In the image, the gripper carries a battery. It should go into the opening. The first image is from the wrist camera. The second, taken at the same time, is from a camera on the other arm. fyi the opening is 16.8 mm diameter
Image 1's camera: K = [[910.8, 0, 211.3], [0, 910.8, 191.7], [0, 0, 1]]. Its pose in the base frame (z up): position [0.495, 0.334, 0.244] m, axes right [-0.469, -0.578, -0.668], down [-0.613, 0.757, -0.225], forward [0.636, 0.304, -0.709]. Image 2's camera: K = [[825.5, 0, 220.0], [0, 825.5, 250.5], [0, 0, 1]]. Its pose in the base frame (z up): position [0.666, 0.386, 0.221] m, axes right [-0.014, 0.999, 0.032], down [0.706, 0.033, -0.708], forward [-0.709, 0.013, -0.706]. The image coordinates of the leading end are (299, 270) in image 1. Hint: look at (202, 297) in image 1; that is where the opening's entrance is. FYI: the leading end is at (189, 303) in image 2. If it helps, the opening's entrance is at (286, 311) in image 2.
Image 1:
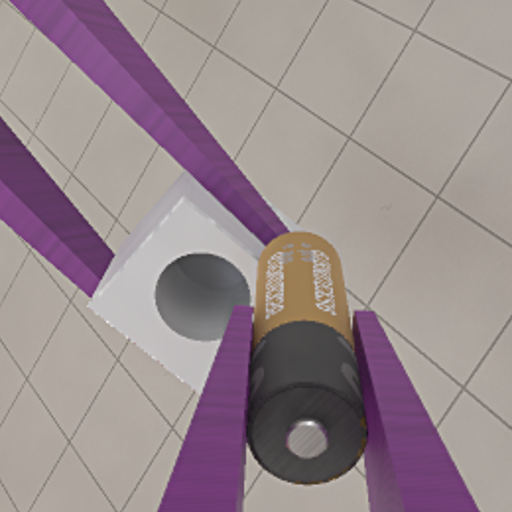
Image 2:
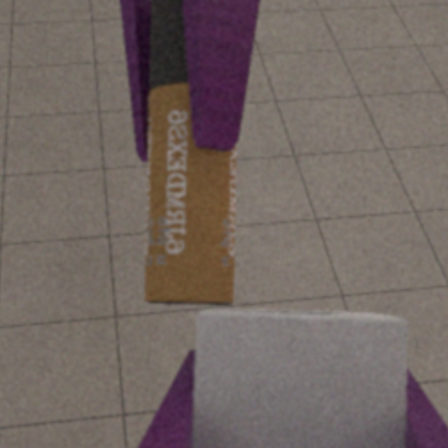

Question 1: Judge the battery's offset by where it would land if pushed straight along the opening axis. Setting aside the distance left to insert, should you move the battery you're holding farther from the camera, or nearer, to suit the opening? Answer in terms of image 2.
Nearer

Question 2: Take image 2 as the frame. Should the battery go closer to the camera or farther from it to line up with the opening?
Closer

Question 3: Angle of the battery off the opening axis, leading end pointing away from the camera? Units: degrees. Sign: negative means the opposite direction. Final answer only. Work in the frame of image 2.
-1
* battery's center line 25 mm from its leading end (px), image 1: (302, 337)
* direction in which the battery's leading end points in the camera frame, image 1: [0.07, -0.31, 0.95]
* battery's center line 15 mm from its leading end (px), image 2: (191, 210)
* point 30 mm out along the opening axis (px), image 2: (291, 111)
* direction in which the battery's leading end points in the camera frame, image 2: [-0.02, 1.00, -0.08]
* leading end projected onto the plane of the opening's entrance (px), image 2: (188, 307)
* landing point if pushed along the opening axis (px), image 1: (299, 268)
